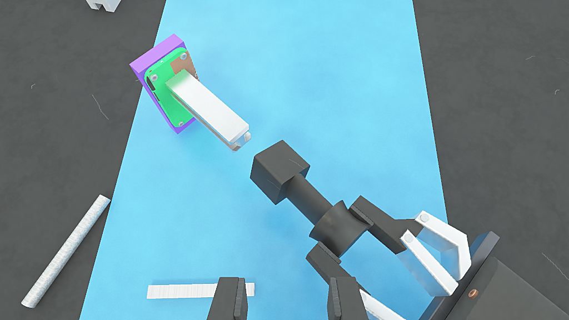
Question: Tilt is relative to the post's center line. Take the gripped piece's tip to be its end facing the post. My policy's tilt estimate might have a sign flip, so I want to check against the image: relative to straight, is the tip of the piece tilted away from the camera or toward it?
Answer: The tip is tilted away from the camera.

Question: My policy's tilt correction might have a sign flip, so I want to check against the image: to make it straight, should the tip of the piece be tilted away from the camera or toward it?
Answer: The tip should be tilted toward the camera.

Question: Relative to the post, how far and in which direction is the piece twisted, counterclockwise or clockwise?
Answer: It's twisted 19° clockwise.

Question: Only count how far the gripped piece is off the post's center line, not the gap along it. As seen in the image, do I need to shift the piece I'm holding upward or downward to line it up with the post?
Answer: downward

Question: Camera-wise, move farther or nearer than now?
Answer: Farther

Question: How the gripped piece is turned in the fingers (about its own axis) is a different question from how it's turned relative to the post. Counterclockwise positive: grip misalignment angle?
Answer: -19°

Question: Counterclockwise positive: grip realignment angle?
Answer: +19°

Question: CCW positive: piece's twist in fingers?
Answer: -19°

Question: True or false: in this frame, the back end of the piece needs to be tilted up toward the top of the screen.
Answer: True

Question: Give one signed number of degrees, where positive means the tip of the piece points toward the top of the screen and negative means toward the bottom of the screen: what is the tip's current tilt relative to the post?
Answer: 3

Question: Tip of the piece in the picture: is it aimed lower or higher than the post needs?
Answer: higher
